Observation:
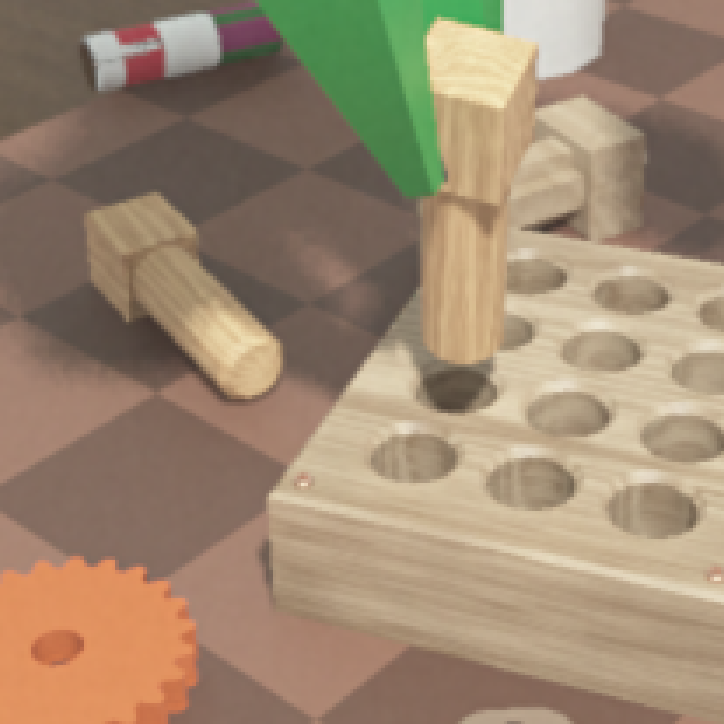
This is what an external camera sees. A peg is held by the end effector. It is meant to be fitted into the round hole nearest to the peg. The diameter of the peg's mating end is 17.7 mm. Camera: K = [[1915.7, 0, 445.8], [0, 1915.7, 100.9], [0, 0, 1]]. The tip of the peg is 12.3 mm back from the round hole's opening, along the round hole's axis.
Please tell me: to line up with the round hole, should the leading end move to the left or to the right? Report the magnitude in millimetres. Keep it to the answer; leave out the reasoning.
left, 1.5 mm

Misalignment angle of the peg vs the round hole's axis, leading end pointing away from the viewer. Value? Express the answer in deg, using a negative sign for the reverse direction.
14.1

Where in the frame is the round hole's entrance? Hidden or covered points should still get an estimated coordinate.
(456, 385)

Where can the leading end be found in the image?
(462, 339)

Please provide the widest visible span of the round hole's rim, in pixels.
82 px

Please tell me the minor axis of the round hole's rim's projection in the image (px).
47 px

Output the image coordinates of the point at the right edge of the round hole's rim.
(497, 385)

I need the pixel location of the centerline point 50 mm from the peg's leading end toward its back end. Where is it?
(466, 168)

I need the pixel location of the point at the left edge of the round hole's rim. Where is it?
(415, 385)

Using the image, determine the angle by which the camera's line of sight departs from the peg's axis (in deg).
42.7°

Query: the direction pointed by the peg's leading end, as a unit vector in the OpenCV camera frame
[-0.01, 0.76, 0.65]

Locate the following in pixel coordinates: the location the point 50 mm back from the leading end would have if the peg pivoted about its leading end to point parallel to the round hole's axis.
(461, 134)

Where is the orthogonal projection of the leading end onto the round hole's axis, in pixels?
(456, 338)
